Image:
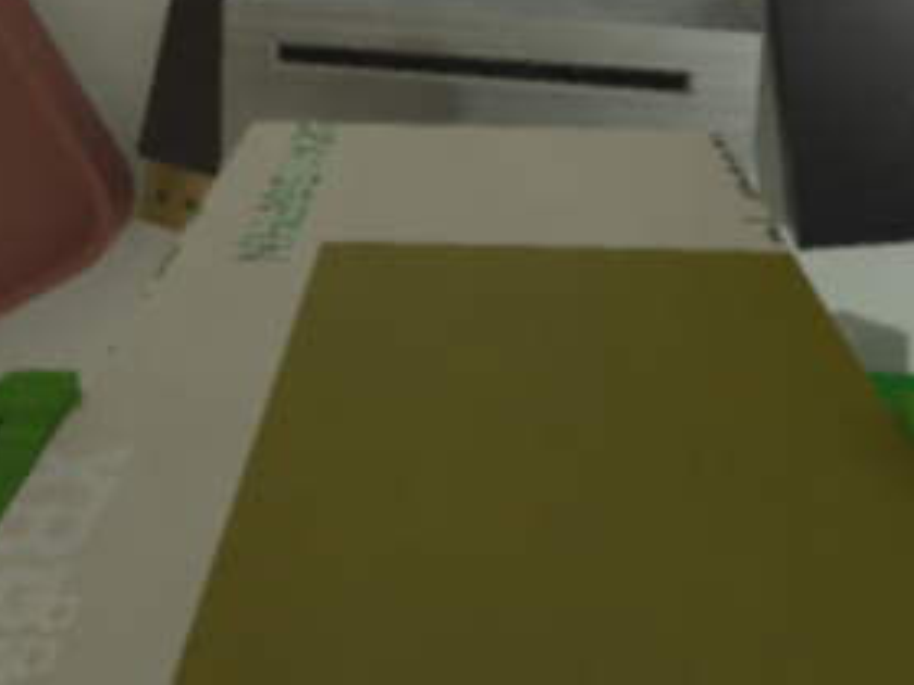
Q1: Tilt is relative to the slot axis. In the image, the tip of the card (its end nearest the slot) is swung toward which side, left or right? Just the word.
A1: left

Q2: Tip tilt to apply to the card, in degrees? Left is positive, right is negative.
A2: -5°

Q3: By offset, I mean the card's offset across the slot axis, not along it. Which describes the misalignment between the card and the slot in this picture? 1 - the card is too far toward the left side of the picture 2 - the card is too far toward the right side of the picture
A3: 2

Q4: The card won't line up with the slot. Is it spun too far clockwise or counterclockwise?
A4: It's spun 2° too far counterclockwise.

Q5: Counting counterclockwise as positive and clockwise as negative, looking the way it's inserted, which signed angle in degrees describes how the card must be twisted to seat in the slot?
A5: -2°

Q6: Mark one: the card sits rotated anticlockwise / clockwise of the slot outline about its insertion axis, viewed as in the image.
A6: anticlockwise
